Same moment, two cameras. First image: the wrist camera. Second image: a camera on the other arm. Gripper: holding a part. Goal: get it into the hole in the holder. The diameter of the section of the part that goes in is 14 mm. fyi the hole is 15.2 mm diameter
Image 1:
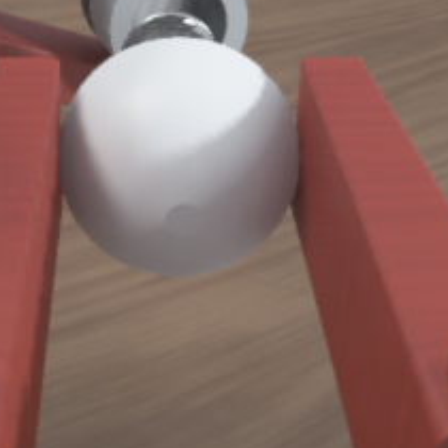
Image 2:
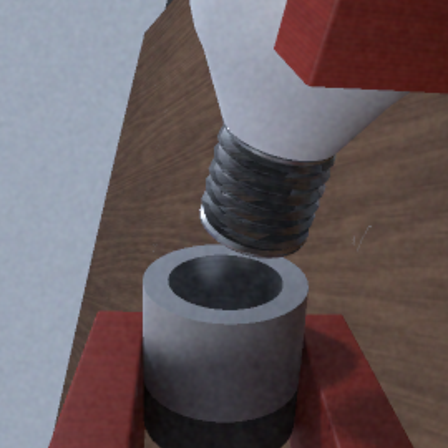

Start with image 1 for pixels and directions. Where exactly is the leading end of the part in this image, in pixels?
(169,54)
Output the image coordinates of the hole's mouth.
(180,25)
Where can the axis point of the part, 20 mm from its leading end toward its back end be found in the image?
(175,116)
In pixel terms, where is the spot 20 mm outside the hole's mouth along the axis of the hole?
(222,63)
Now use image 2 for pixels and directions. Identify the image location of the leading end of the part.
(252,225)
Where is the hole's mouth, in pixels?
(225,280)
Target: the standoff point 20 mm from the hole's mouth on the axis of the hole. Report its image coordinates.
(231,135)
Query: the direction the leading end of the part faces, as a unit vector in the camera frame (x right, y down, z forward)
[-0.20, 0.82, 0.53]
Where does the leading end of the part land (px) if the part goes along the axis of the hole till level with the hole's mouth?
(248,294)
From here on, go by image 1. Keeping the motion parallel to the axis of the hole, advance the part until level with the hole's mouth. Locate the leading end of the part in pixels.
(152,36)
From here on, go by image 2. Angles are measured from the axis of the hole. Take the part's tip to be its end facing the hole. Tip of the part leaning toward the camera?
No
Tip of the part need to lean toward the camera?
Yes
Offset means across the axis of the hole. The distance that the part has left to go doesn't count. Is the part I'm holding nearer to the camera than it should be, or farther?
It's nearer than it should be.
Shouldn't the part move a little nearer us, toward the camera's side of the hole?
No
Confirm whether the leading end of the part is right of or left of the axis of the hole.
Right
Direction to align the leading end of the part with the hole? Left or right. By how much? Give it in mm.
3.0 mm left
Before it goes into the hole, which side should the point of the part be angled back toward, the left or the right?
It should be angled back toward the right.
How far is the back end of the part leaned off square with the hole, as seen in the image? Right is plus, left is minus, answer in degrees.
11°
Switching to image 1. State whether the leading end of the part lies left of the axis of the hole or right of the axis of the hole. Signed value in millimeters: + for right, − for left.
-4.4
